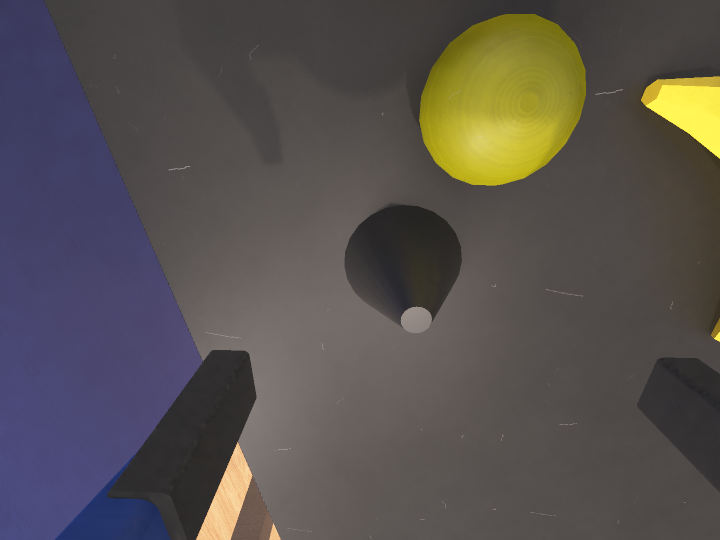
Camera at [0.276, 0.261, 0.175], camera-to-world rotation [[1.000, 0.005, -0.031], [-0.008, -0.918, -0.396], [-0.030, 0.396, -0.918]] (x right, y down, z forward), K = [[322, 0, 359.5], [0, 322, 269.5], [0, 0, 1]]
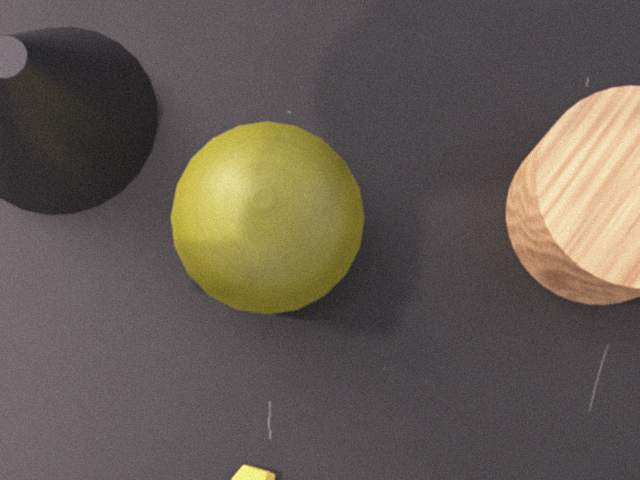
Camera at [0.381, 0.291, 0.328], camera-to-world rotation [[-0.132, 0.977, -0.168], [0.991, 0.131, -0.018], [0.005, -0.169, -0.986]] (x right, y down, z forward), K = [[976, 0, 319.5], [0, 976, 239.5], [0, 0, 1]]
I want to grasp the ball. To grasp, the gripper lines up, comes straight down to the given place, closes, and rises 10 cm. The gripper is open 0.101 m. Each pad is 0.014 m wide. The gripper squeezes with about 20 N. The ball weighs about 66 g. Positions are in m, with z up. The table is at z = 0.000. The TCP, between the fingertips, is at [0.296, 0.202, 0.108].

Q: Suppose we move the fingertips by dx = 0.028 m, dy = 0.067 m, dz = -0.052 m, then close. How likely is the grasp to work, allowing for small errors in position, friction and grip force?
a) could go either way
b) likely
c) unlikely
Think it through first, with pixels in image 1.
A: Open fingertips: [362, 105] and [679, 104]
Their height above the table: 0.057 m
Way in: clear.
The fingers overlap it by 0.003 m from their tips.
They meet a corner or a slope.
That's too steep for friction to hold.
Answer: c
